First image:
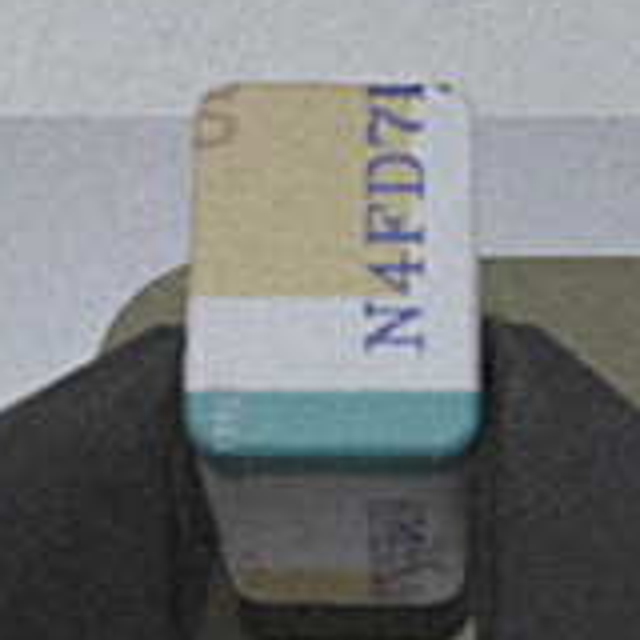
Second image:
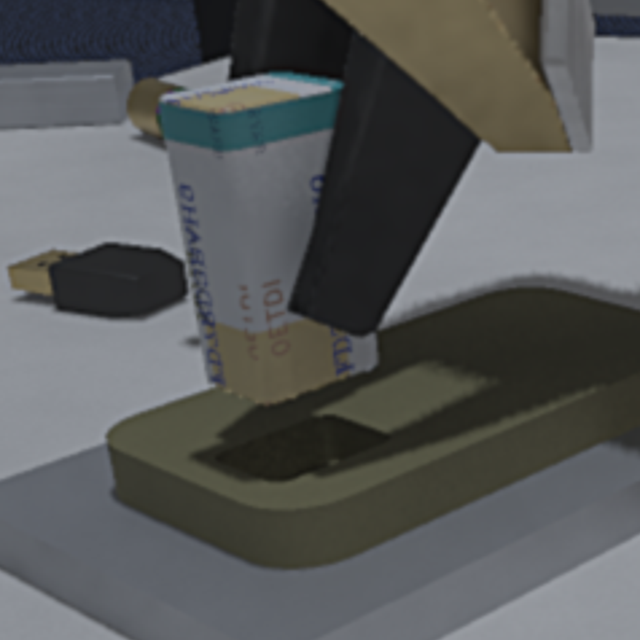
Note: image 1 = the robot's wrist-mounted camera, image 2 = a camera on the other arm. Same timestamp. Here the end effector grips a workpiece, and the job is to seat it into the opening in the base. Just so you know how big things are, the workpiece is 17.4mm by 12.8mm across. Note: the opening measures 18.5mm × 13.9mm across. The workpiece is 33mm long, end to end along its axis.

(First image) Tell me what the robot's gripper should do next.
It's lined up and straight, so slide it straight in.
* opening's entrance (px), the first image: (354, 490)
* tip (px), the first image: (349, 451)
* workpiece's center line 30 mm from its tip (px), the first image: (335, 285)
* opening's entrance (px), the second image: (304, 447)
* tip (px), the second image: (294, 374)
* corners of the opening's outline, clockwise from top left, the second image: (206, 457), (327, 411), (399, 437), (277, 486)
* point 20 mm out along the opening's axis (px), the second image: (281, 289)
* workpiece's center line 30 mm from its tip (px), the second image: (256, 120)
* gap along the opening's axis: 9.5 mm
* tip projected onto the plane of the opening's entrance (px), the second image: (304, 447)
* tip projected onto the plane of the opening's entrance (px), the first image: (354, 491)
